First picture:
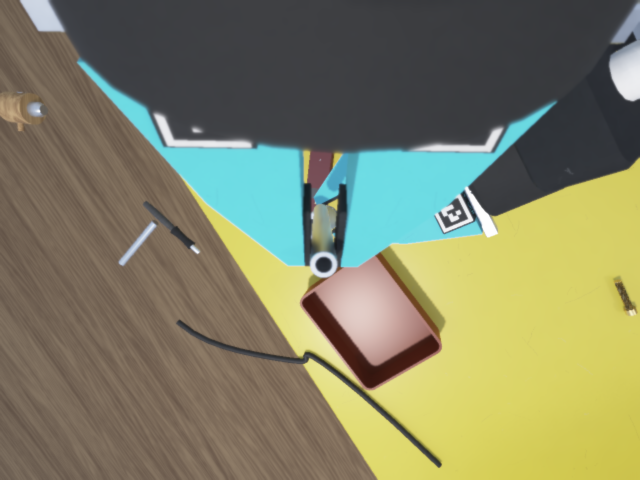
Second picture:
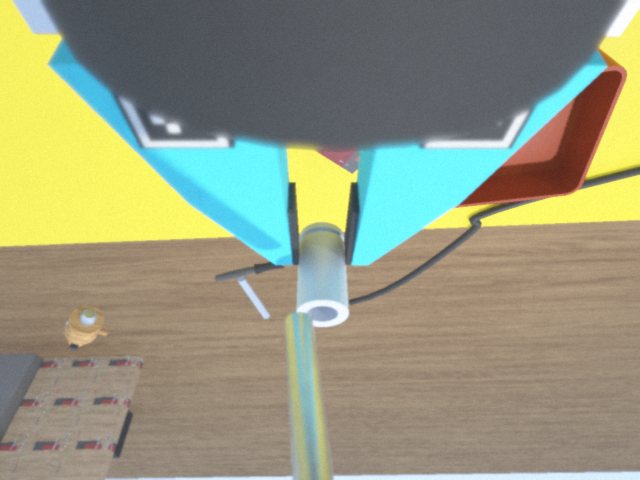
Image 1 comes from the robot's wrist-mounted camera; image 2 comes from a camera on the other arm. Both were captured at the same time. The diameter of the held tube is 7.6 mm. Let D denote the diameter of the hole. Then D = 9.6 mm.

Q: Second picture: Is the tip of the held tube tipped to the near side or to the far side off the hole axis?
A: far side
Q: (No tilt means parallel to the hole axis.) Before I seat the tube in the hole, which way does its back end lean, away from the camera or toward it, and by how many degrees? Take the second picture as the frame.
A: Toward the camera, by 14 degrees.
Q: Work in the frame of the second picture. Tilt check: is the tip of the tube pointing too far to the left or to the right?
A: left
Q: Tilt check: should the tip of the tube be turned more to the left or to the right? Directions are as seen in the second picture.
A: right
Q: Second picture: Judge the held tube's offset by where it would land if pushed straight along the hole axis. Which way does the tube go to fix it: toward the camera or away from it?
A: Away from the camera, 10 mm.
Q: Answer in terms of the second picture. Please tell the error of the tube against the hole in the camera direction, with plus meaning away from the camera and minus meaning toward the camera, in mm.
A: -10 mm
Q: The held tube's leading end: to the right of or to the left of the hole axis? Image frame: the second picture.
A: left
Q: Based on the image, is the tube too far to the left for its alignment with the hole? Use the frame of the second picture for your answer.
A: Yes
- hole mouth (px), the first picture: [314, 227]
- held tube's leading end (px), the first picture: [320, 211]
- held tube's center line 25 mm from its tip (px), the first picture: [321, 219]
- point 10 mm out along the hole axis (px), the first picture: [309, 231]
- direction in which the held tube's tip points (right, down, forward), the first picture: [-0.01, -0.22, 0.98]
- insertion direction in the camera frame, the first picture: [0.25, -0.23, 0.94]
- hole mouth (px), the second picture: [322, 314]
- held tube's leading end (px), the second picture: [298, 321]
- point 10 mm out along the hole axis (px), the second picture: [322, 345]
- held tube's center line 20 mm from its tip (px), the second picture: [305, 389]
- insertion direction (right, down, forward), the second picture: [0.00, -0.76, 0.65]
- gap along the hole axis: 8 mm
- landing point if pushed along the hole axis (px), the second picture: [299, 295]
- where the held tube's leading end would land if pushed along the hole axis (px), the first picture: [324, 208]
